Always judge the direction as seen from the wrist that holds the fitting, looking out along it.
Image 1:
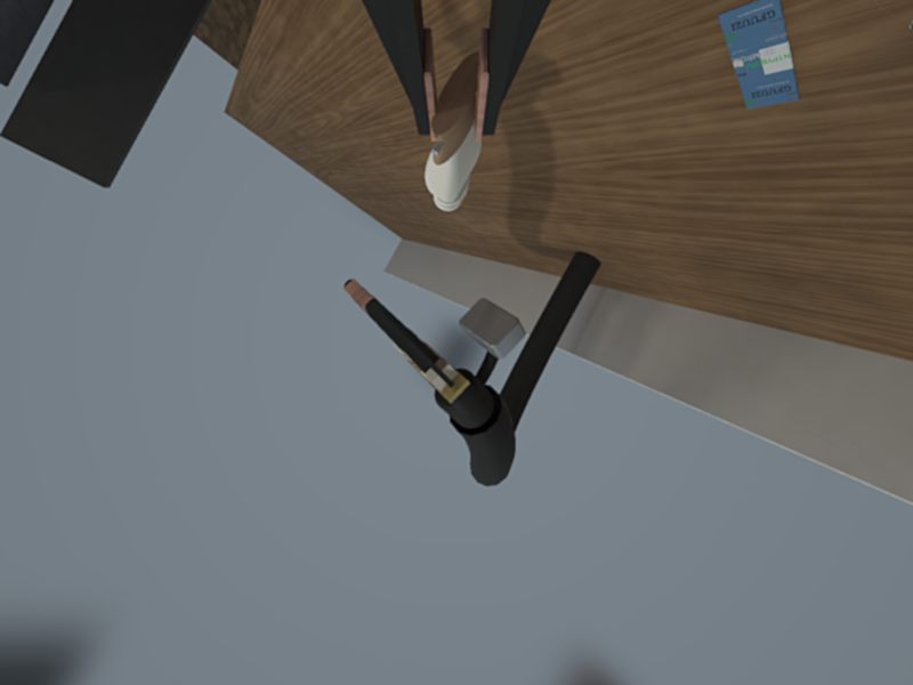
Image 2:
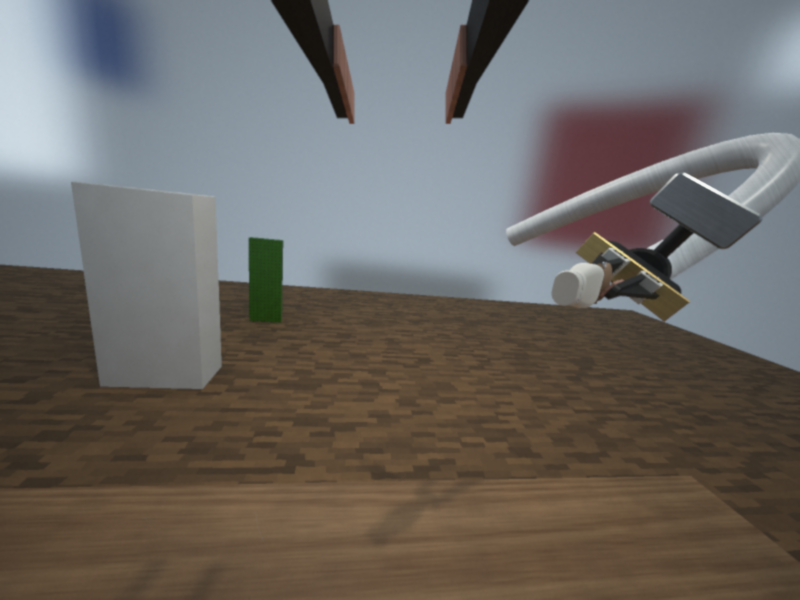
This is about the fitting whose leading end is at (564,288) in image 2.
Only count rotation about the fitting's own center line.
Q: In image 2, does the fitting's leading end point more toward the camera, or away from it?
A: toward
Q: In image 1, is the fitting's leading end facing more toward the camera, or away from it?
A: away
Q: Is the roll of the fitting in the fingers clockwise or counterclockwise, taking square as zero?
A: clockwise
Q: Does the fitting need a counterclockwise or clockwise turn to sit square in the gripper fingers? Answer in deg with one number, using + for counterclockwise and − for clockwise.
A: +29
